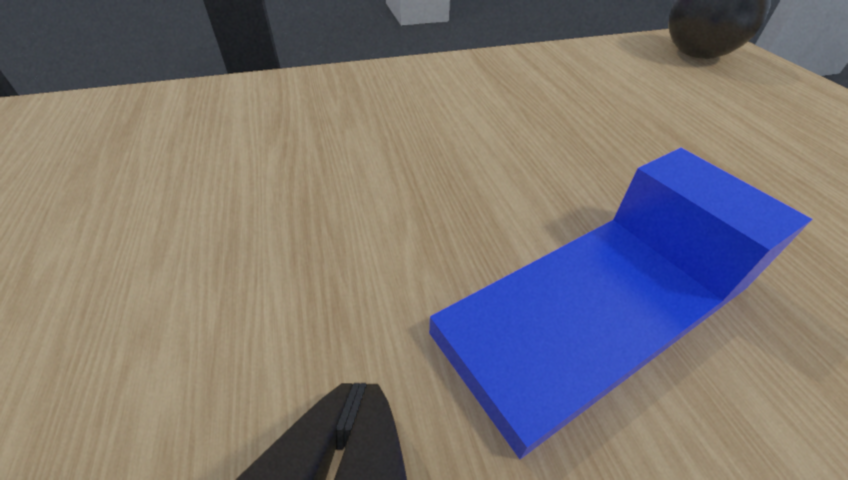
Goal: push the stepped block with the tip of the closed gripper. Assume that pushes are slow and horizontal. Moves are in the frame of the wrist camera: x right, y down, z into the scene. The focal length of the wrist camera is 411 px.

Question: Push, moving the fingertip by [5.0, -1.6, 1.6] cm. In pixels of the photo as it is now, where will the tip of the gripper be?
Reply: [520, 324]

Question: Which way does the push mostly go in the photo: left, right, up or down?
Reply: right

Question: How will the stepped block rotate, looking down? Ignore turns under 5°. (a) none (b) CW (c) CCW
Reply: a

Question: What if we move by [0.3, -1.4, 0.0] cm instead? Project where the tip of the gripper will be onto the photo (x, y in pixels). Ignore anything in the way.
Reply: [369, 341]

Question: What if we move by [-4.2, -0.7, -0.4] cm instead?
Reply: [210, 372]

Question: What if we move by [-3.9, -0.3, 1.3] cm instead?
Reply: [245, 367]

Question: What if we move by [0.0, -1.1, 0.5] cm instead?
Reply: [362, 349]
